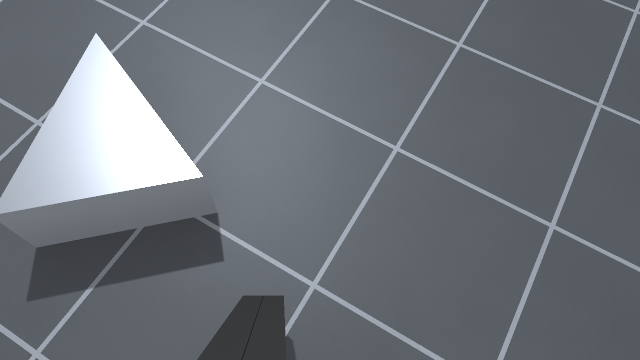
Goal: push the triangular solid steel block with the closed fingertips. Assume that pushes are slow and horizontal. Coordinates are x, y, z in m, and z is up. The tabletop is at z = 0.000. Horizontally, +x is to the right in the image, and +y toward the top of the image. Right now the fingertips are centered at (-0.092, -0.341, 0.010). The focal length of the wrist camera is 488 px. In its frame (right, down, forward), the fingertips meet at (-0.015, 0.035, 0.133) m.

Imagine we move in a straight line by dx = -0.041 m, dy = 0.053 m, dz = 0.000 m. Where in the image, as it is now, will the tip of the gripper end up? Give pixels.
(145, 141)

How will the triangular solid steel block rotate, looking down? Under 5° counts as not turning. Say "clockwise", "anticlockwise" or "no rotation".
anticlockwise
